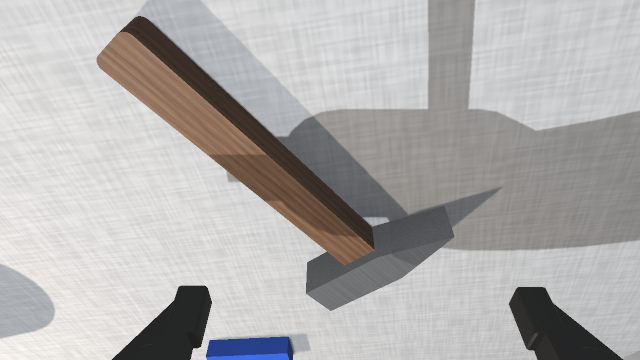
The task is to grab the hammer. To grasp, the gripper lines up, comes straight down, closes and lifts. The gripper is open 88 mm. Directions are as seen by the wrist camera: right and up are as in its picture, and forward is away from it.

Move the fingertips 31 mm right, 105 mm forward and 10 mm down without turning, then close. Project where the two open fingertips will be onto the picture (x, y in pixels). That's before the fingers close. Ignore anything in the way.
(318, 259) and (479, 260)

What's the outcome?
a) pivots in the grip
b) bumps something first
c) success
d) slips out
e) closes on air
c

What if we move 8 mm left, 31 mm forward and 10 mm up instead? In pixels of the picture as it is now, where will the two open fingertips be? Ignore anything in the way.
(211, 244) and (450, 245)

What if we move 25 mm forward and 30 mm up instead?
(229, 189) and (478, 189)
